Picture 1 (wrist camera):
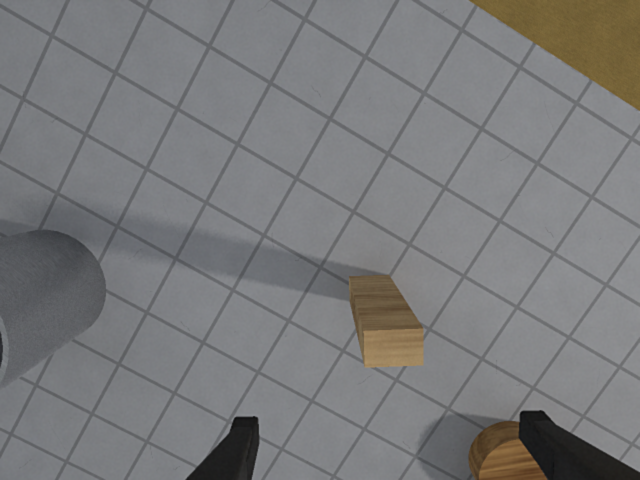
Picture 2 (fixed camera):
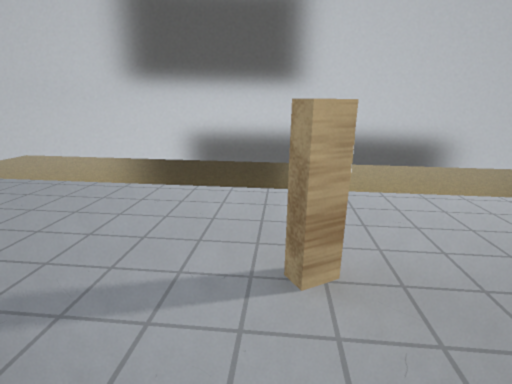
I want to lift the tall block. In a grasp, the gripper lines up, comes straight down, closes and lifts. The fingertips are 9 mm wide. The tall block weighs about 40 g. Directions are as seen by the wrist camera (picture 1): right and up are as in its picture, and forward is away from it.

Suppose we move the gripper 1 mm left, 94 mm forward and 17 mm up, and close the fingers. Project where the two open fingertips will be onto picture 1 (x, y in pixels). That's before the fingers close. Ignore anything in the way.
[280, 331] and [445, 328]

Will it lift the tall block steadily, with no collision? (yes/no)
yes

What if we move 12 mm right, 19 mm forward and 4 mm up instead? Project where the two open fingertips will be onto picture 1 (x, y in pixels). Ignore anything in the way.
[294, 400] and [526, 395]

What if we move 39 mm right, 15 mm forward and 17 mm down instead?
[363, 456] and [601, 451]

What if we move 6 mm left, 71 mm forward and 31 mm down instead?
[265, 432] and [446, 428]
